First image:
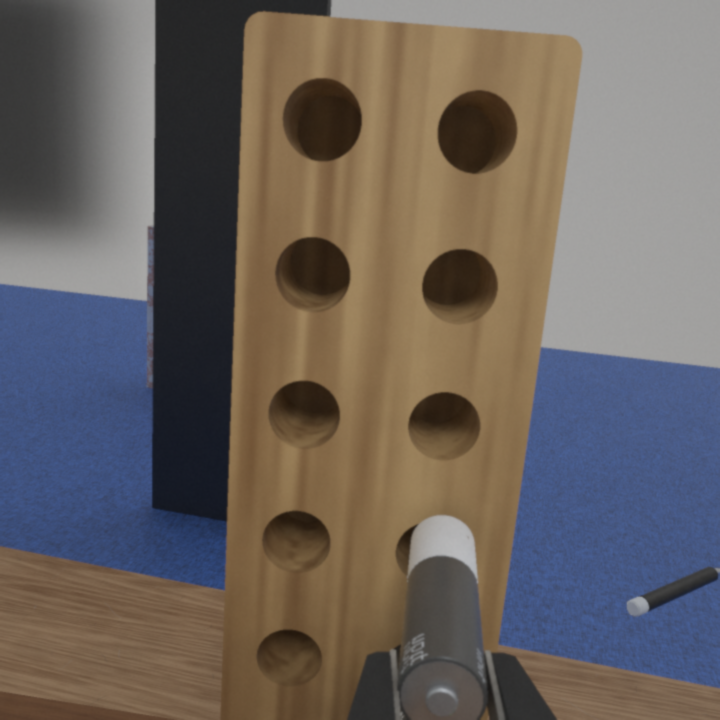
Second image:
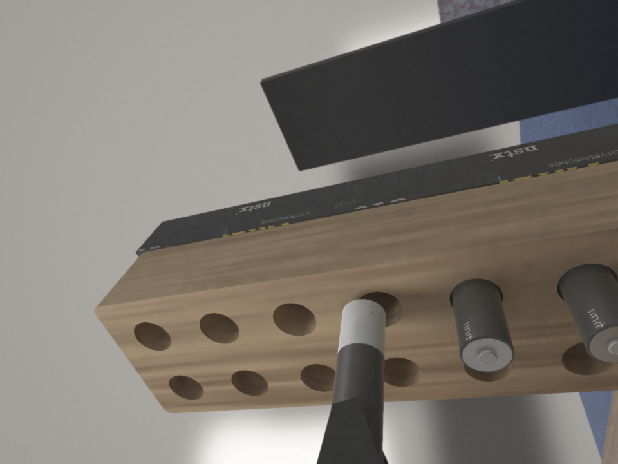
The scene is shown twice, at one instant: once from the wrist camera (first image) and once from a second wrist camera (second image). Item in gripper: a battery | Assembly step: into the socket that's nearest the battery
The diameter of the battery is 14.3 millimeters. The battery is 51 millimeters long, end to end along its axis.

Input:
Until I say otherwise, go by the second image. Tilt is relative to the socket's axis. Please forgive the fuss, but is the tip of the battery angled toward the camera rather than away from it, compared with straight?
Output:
Yes
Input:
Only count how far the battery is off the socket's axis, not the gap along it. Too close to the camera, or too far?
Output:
Too close.
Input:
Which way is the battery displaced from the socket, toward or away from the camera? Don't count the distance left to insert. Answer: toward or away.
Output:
toward
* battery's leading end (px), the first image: [442, 543]
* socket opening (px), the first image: [429, 553]
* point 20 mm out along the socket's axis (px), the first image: [436, 602]
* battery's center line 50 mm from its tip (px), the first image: [441, 698]
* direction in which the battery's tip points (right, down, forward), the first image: [0.12, -0.23, 0.97]
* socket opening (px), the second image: [379, 309]
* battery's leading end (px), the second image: [364, 313]
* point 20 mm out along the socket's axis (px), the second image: [375, 354]
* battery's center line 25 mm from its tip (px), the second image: [359, 377]
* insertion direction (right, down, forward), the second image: [0.18, -0.54, 0.82]
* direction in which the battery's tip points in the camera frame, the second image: [0.15, -0.61, 0.78]
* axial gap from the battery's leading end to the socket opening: 3 mm
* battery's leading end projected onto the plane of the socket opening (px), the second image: [364, 306]
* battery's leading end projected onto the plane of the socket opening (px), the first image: [441, 536]
